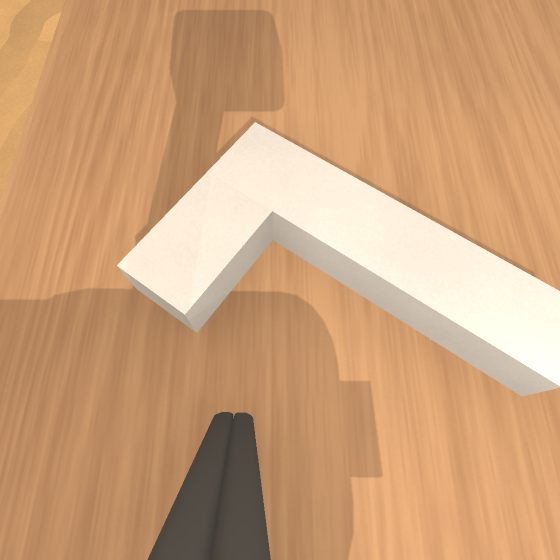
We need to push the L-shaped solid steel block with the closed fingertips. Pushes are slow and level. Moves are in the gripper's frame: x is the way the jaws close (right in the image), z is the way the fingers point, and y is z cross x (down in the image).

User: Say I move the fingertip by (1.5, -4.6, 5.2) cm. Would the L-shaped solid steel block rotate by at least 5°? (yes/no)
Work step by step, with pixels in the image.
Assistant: The push goes from (234, 423) to (297, 182).
In the image, it goes mostly up.
The center of mass is at (333, 250).
The push's line passes left of the center of mass.
Pushing up, left of the center of mass, turns it clockwise.
Answer: yes
